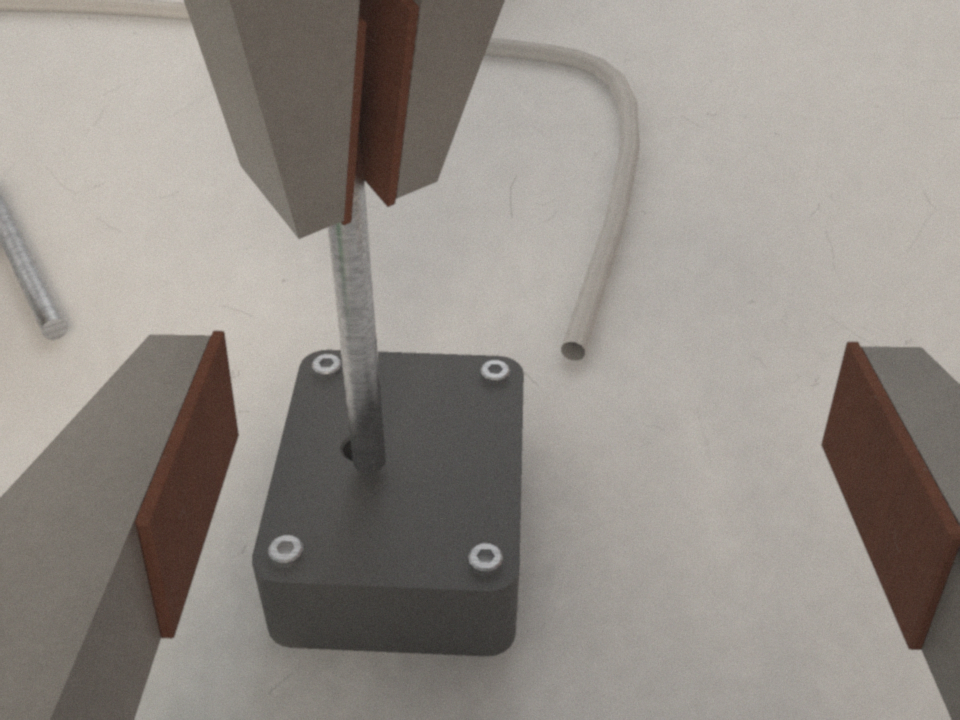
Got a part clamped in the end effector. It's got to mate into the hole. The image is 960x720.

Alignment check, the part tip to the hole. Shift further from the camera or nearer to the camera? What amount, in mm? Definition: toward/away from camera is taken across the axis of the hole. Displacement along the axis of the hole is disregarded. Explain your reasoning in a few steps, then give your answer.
Tip at [369, 460], hole at [359, 447]
Gap along the axis ≈ 2.3 mm
Pushed straight in, it lands at [370, 469]
Its miss has a component of 23.1 px nearer to the camera
Scale that way ≈ 4.25 px/mm
Offset = 23.1 / 4.25 = 5.4 mm
So: further, 5.4 mm

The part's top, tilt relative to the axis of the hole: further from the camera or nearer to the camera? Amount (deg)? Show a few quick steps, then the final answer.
If it were straight, the part would be seen about 42° from end-on
It's seen about 41° from end-on
Its top leans 42 - 41 = 1° nearer to the camera, so its tip points further from the camera
So: nearer, 1°
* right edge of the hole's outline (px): [375, 445]
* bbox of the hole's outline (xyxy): [342, 435, 375, 459]
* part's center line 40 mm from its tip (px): [352, 281]
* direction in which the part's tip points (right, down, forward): [-0.01, 0.72, 0.69]
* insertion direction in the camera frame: [-0.01, 0.73, 0.68]
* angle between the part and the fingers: 13°
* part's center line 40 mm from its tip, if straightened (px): [351, 279]
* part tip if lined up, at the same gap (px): [358, 438]
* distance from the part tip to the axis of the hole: 5.6 mm
